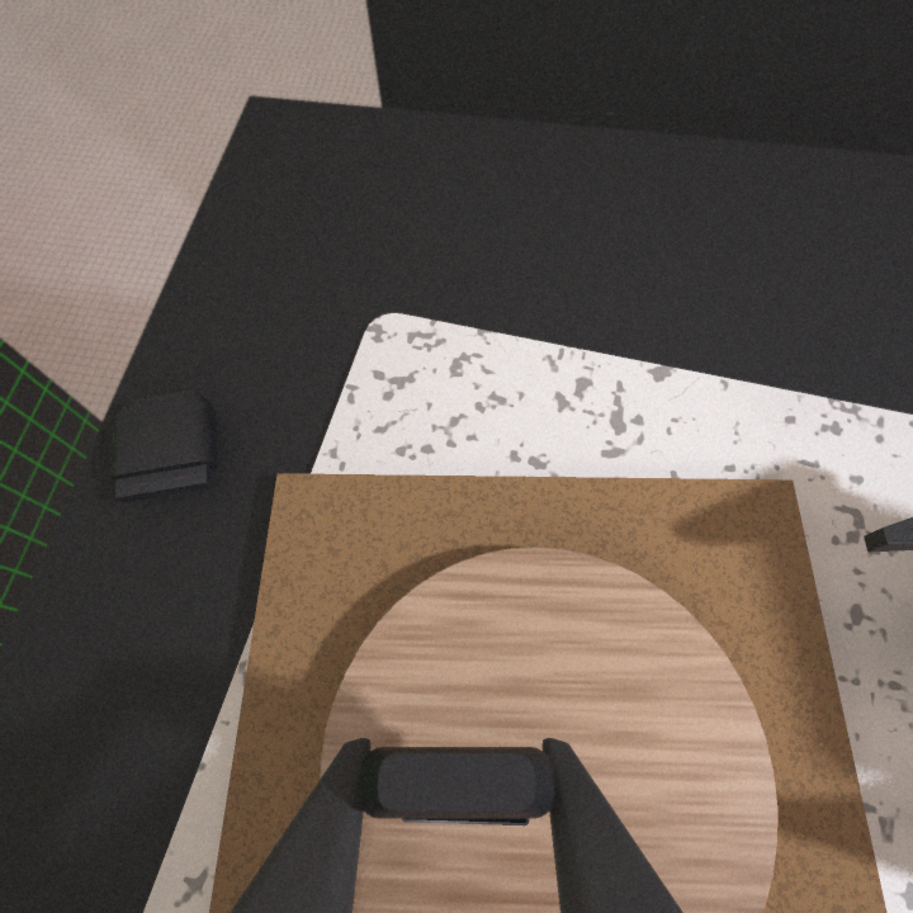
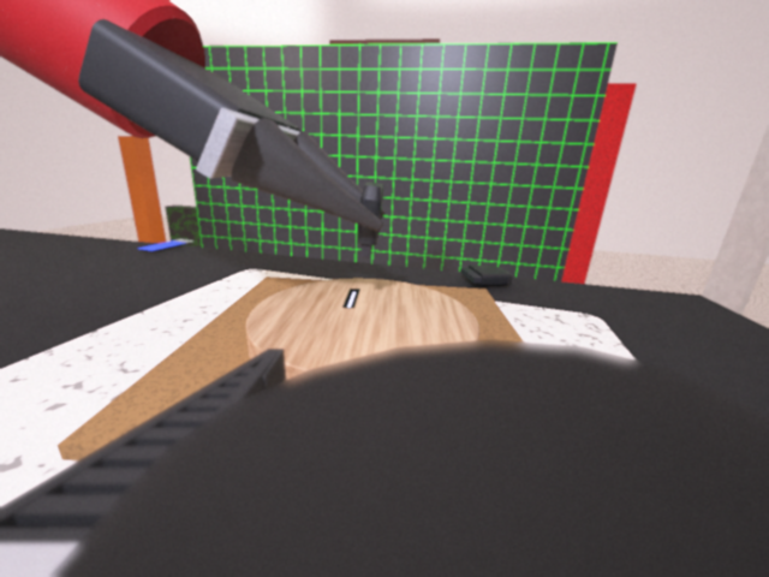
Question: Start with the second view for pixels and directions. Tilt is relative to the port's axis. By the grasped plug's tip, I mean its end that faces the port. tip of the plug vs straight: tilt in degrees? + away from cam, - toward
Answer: +2°

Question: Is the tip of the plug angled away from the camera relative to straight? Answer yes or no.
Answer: yes

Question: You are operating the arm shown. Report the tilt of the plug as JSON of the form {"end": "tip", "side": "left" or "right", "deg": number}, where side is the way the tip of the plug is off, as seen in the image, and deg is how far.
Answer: {"end": "tip", "side": "left", "deg": 5}

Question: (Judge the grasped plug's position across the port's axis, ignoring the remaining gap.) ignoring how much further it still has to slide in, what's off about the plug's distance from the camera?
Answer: it's too far

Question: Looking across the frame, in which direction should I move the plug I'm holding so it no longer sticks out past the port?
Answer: To the left.
